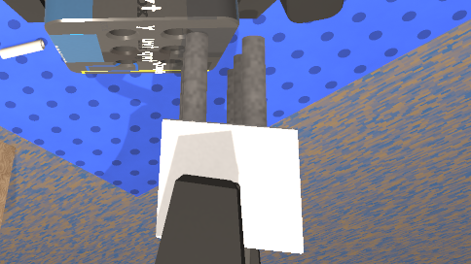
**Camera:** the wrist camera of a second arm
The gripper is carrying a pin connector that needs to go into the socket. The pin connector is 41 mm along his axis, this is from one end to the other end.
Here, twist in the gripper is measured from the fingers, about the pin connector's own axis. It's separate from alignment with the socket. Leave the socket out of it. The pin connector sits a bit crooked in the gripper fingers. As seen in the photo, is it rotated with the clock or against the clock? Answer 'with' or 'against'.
with
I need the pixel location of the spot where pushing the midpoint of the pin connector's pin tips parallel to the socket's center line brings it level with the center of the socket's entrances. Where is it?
(218, 49)
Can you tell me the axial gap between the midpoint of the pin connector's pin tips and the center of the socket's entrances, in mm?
1.4 mm
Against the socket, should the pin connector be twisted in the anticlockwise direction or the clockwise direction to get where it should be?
clockwise
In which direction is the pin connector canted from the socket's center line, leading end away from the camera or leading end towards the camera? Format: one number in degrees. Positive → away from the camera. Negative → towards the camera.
3
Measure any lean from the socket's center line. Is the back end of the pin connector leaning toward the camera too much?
Yes
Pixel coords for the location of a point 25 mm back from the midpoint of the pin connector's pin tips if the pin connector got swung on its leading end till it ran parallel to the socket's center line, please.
(226, 162)
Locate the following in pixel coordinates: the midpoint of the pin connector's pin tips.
(218, 55)
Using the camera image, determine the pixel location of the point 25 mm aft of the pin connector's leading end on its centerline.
(217, 161)
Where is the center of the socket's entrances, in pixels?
(149, 50)
